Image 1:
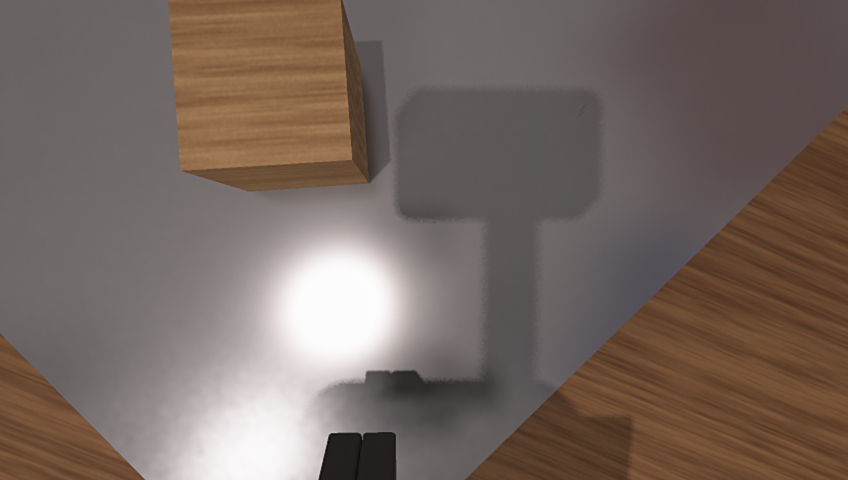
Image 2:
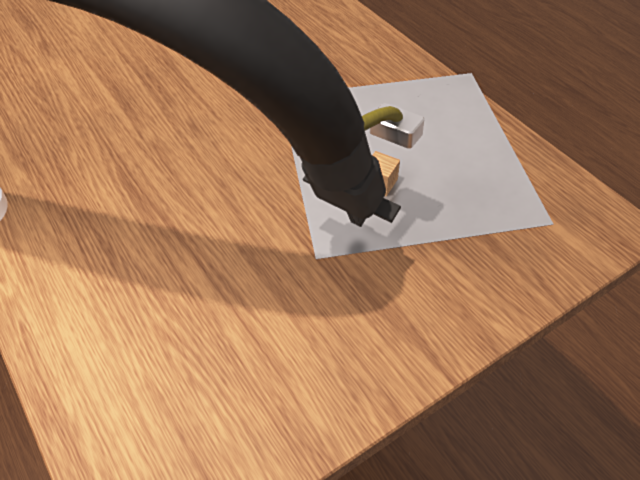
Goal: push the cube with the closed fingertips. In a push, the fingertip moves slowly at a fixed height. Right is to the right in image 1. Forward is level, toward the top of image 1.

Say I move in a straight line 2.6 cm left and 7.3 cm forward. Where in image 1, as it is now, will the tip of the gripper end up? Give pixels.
(244, 137)

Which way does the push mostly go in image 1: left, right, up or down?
up

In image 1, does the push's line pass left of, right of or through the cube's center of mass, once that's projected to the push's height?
Left of it

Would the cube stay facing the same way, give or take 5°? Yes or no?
No

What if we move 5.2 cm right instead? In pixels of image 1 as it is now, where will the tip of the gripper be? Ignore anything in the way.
(594, 460)

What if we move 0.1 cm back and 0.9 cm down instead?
(368, 449)

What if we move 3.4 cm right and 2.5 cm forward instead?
(513, 352)
